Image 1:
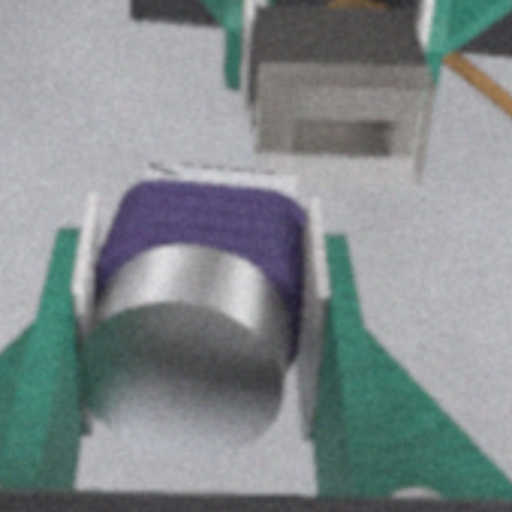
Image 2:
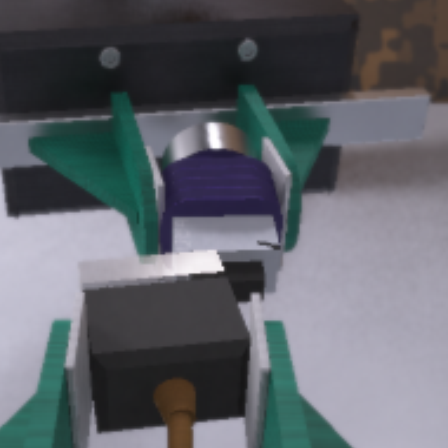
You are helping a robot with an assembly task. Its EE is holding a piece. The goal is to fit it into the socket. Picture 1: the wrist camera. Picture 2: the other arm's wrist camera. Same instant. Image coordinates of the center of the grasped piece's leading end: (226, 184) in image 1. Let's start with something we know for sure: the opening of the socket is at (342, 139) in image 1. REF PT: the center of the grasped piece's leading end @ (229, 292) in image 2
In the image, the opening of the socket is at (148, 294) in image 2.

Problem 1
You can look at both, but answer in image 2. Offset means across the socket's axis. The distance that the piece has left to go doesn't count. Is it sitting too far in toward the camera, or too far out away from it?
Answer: Too far out away from it

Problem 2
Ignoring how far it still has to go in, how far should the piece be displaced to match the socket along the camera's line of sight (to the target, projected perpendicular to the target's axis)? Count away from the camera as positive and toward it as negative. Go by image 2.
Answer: -9.1 mm

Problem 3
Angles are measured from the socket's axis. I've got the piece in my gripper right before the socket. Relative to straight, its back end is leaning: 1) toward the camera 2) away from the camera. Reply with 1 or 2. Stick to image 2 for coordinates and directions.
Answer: 1

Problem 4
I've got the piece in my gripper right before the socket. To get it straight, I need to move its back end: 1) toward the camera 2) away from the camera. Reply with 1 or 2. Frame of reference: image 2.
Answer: 2

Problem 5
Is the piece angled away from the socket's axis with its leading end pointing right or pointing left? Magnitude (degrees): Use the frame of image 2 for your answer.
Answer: Left, 8°

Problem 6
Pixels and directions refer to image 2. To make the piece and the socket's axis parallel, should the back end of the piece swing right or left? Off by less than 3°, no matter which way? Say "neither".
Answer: Left

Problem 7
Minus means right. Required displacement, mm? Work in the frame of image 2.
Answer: 14.5 mm
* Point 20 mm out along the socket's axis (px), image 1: (355, 220)
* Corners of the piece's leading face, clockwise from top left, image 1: (182, 163), (273, 172), (270, 205), (181, 196)
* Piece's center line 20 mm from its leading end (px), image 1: (209, 258)
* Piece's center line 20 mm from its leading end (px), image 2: (220, 231)
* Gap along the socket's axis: 5.2 mm
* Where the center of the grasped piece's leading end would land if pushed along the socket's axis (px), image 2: (235, 307)
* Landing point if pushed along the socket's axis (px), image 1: (226, 164)
